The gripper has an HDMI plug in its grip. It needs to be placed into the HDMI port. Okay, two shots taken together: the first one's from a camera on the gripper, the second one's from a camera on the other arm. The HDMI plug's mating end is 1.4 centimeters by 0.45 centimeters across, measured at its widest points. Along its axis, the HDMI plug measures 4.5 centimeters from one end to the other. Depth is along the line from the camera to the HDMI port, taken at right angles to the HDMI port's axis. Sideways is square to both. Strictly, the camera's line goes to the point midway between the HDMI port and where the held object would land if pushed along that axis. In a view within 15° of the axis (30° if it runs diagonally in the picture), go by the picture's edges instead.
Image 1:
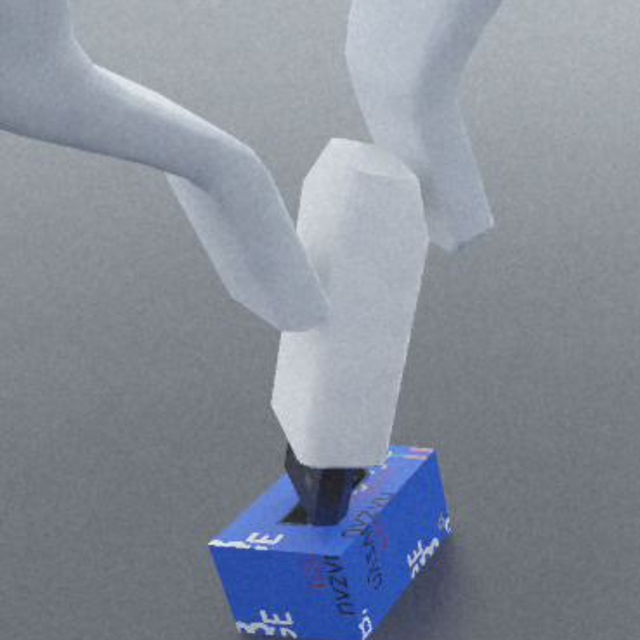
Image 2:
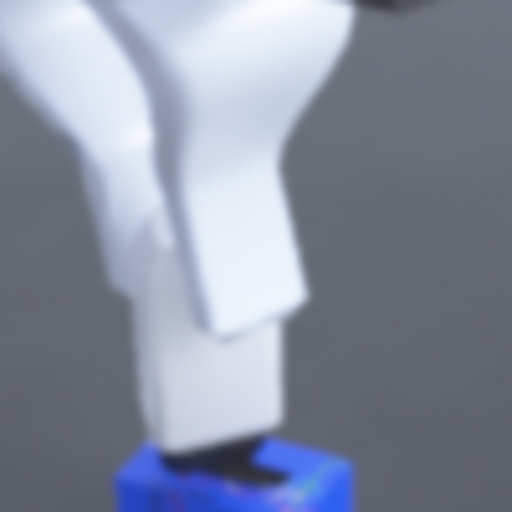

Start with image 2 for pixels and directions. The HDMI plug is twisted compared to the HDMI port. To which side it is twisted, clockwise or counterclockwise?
Counterclockwise
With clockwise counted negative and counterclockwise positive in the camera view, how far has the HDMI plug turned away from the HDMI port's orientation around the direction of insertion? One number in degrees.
+43°
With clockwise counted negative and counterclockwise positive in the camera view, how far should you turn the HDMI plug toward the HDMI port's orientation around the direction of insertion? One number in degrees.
-43°
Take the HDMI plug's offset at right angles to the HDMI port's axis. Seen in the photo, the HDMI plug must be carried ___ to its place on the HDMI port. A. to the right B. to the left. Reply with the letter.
A
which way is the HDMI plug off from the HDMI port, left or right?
left
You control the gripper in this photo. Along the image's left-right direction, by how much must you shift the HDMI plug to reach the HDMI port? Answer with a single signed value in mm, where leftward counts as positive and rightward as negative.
-2.5 mm
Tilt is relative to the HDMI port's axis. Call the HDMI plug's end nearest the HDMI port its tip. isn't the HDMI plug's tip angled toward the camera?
no
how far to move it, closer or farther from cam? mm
closer, 1.2 mm
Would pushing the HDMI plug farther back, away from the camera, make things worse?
Yes
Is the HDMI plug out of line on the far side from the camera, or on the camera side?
On the far side from the camera, 1.2 mm.
